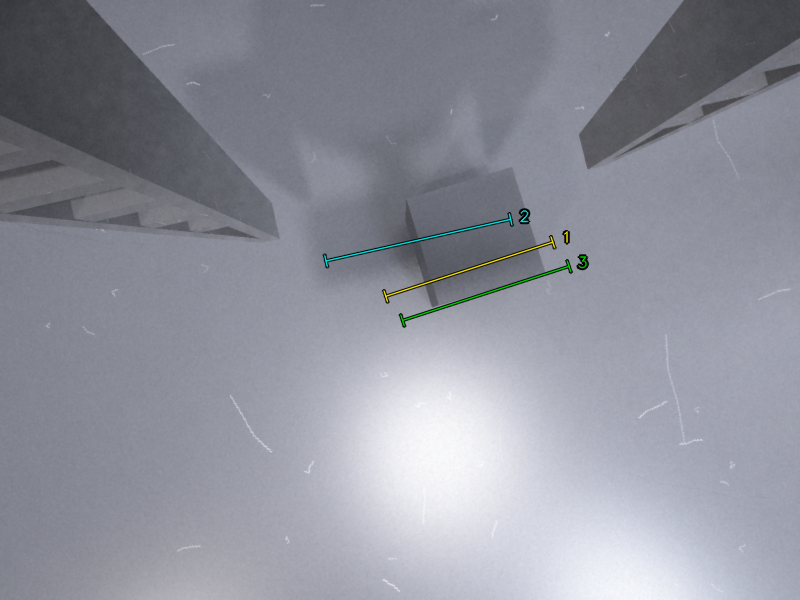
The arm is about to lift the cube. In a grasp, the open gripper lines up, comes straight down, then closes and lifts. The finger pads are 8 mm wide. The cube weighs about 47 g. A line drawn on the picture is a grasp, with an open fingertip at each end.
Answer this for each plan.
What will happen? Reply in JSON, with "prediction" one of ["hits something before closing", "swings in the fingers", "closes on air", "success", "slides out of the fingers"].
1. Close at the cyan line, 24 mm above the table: {"prediction": "hits something before closing"}
